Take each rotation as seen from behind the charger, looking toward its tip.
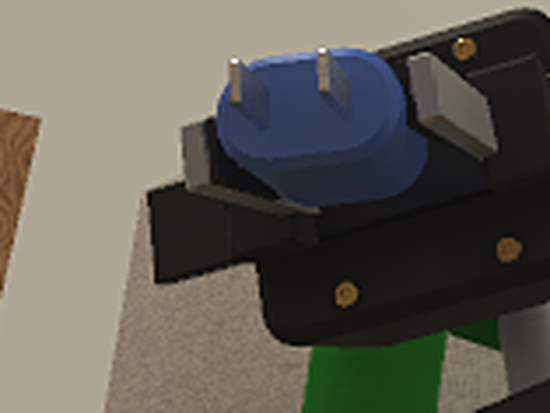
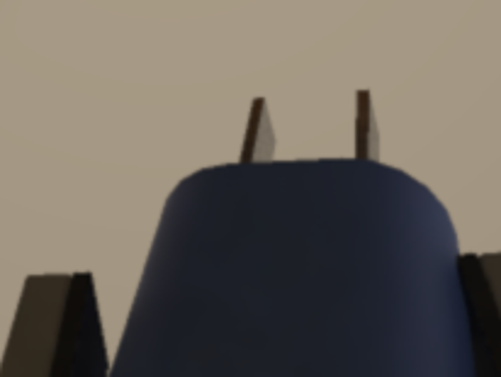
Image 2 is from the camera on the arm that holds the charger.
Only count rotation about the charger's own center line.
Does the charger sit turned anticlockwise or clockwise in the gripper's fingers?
Anticlockwise

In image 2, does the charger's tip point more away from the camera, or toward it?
Away

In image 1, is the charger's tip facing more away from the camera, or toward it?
Toward

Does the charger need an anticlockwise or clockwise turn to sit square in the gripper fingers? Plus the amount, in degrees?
7° clockwise
